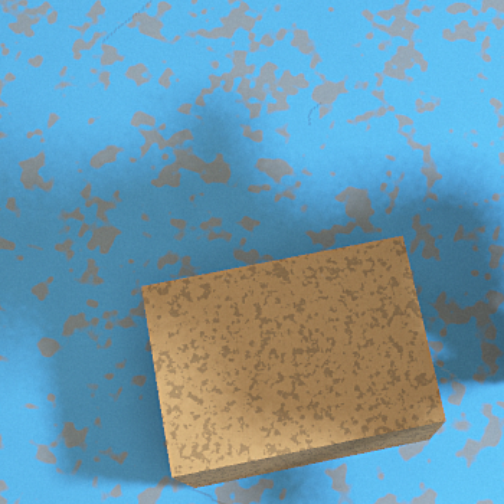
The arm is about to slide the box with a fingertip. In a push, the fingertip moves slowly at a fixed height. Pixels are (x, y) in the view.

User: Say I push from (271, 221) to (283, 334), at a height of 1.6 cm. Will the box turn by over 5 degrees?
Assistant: No.
